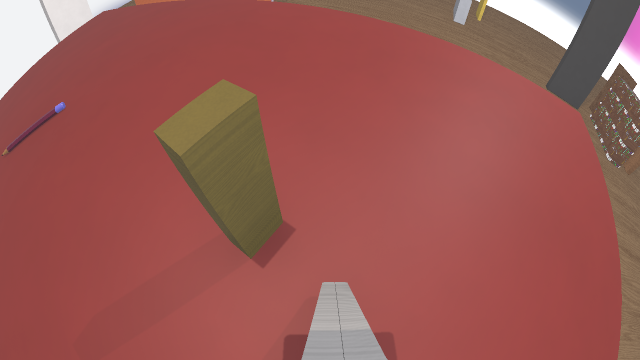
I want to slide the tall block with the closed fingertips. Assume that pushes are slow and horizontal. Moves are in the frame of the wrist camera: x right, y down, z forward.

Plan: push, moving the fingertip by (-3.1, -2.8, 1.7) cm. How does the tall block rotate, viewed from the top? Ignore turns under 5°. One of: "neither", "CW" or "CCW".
CCW
